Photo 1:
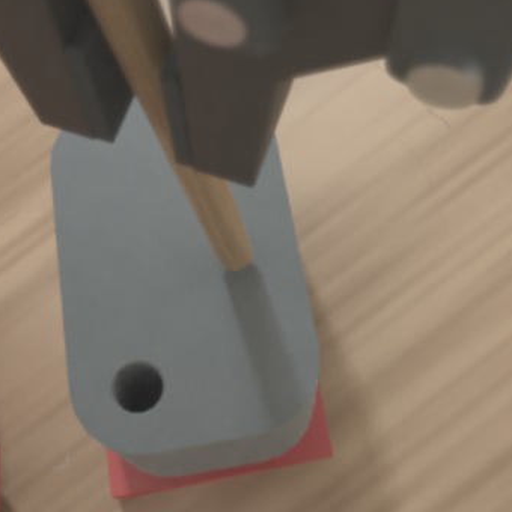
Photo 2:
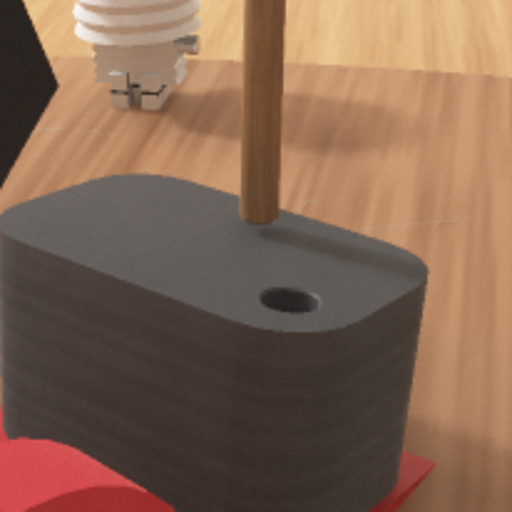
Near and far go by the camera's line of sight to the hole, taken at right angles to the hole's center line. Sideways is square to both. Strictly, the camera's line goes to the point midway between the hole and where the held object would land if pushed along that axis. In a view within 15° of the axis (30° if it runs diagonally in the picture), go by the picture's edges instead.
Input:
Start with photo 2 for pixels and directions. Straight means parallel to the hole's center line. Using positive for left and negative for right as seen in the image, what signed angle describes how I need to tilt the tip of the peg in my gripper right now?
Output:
4°

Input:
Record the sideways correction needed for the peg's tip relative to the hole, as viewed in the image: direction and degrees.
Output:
Left, 4°

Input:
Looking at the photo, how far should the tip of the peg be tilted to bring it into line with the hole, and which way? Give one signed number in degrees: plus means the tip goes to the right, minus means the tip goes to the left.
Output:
-4°

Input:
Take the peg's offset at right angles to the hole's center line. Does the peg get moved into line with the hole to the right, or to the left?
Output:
right

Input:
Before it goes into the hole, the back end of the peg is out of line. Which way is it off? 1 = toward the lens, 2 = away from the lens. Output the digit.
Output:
1

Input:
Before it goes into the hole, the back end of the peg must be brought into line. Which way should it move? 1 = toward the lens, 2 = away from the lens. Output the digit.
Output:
2

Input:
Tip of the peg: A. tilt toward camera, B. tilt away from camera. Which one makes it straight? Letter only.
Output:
A

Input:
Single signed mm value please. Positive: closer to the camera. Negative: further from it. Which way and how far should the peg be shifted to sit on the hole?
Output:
23.4
